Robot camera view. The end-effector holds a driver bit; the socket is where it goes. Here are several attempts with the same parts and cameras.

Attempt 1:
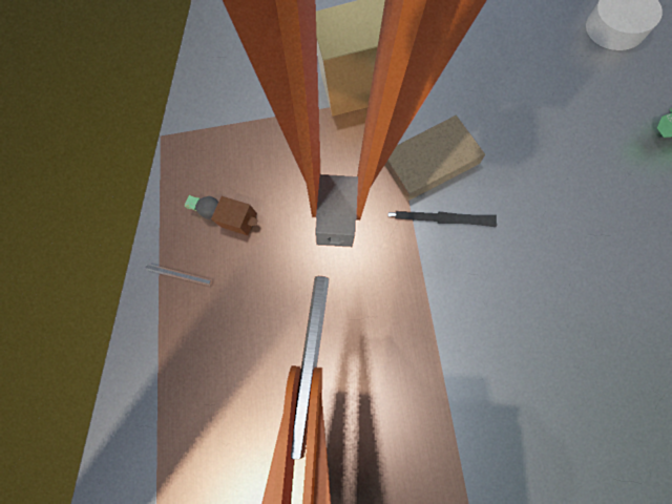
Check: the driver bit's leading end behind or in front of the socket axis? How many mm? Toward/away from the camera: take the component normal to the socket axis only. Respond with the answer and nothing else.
1.2 mm behind
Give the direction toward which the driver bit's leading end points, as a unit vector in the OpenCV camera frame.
[0.13, -0.96, 0.26]
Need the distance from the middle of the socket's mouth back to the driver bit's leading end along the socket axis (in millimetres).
14.0

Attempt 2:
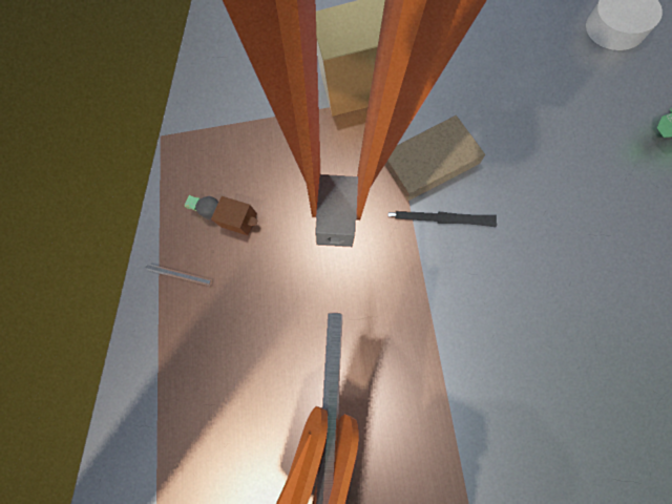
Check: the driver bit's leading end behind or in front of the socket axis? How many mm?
0.1 mm behind
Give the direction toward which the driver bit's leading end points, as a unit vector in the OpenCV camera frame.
[0.05, -0.95, 0.31]
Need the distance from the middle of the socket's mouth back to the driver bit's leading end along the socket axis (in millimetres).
27.1

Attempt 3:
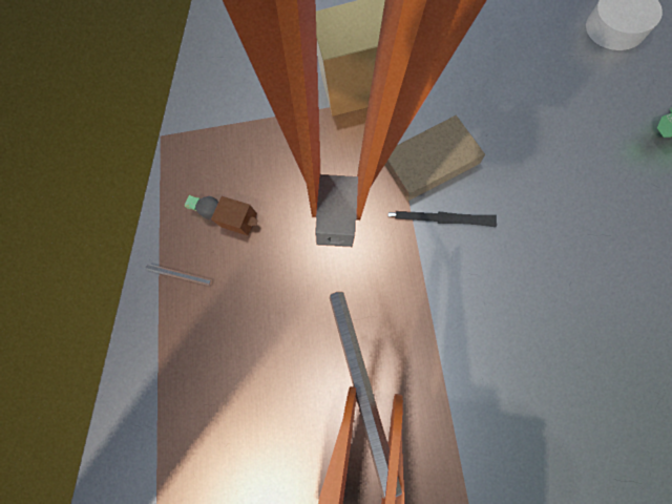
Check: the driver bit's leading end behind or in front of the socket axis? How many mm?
4.8 mm in front
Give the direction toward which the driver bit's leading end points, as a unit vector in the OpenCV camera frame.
[-0.26, -0.86, 0.45]
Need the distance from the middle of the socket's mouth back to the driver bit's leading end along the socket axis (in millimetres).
21.3

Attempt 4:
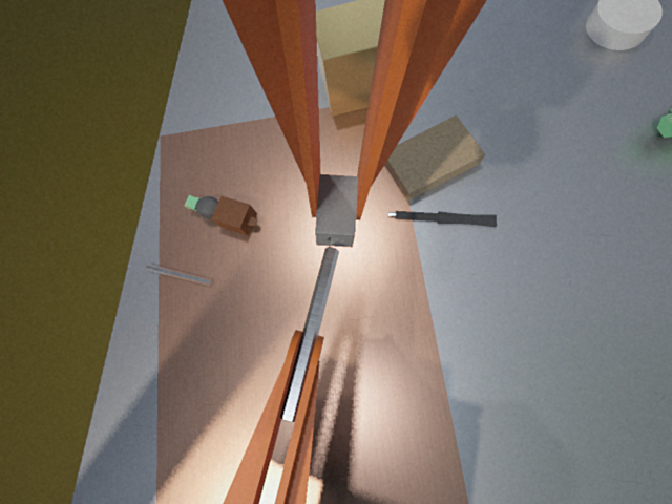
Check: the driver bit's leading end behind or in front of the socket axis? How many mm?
1.1 mm in front
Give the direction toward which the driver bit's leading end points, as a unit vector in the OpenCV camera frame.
[0.24, -0.93, 0.27]
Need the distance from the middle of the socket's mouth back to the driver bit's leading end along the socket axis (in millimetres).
3.6
